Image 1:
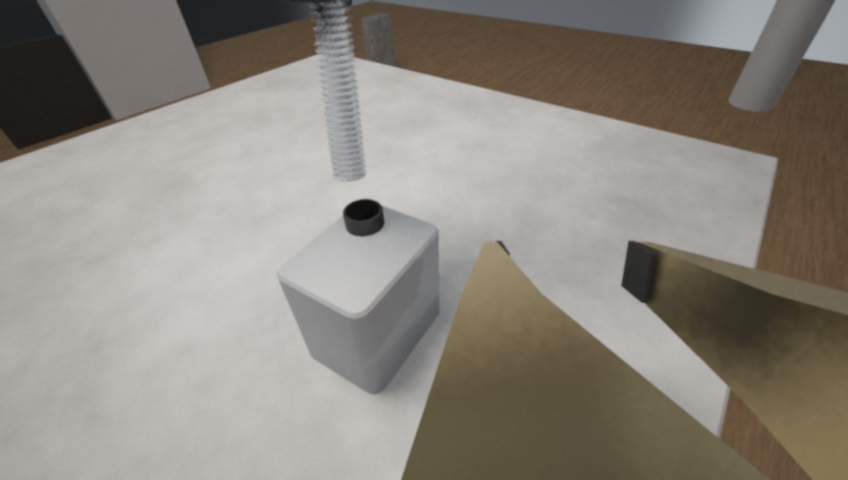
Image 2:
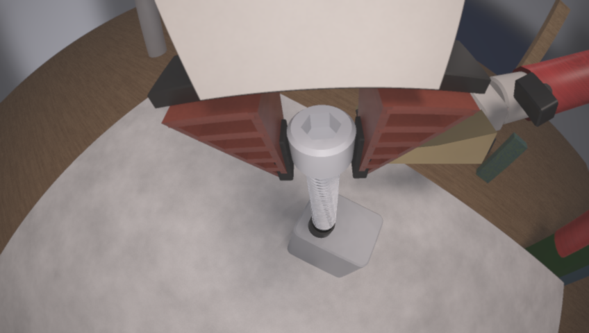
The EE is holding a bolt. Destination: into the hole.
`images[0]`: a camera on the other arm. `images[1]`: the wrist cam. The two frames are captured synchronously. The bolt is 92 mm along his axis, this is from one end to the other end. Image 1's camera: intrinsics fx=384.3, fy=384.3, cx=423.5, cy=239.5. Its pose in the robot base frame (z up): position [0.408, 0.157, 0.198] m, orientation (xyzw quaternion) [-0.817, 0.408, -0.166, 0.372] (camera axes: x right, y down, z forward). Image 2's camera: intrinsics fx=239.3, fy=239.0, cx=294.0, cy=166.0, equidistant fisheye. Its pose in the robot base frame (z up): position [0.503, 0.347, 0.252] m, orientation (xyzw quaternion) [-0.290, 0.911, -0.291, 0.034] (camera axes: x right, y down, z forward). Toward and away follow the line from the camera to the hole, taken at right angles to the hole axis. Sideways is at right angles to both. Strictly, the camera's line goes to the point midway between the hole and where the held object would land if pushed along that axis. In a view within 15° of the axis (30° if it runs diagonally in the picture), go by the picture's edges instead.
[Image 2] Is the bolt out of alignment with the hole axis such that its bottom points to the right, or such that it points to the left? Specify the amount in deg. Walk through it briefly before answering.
Bottom at (324, 219)
50 mm back along its center line: (323, 183)
If it were straight, that would be at (345, 183)
The difference has a component of 18.8 px to the left
At about 2.01 px/mm, that's 18.8 / 2.01 = 9.4 mm
Its top leans asin(9.4 / 50) = 11° that way, so its bottom points to the right
Answer: 11 deg right
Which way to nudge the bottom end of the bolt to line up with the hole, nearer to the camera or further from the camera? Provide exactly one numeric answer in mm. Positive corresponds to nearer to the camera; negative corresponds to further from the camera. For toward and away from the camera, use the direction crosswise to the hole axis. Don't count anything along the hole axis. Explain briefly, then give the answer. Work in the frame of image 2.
Image 2: bottom at (324, 219), hole at (322, 222)
Image 1: bottom at (349, 175), hole at (362, 210)
Let g be the gap along the axis, d the offset away from image 2's camera, and s the offset to the right in image 2
s ≈ -0.3 mm
In image 2 it looks 2.2 mm out along the axis: 0.4 g + 0.91 d = 2.2
In image 1 it looks 16.3 mm out along the axis: 0.8 g - 0.45 d - 0.39 s = 16.3
Solving: g = 17.3 mm, d = -5.2 mm
Answer: -5.2
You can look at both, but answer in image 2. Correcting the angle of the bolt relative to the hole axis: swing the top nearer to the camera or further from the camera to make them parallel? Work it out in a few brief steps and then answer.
Bottom at (324, 219)
50 mm back along its center line: (323, 183)
If it were straight, that would be at (345, 183)
The difference has a component of 10.1 px nearer to the camera
At about 1.69 px/mm, that's 10.1 / 1.69 = 6.0 mm
Its top leans asin(6.0 / 50) = 7° that way, so its bottom points further from the camera
Answer: Further
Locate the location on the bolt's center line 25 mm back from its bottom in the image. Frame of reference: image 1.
(343, 120)
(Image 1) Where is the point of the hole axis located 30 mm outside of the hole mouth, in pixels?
(352, 154)
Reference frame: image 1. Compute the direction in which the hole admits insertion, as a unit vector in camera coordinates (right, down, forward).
[0.03, 0.74, 0.67]
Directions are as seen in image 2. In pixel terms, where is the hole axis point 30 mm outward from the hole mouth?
(332, 206)
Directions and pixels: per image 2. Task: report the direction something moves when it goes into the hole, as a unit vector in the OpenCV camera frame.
[-0.11, 0.55, 0.83]
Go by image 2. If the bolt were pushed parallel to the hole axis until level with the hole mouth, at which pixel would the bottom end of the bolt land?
(319, 227)
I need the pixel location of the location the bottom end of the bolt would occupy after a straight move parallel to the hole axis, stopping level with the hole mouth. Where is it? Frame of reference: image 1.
(355, 206)
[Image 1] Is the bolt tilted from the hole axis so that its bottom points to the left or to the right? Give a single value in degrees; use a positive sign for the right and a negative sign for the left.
-4
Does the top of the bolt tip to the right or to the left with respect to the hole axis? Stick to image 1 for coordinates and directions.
Right
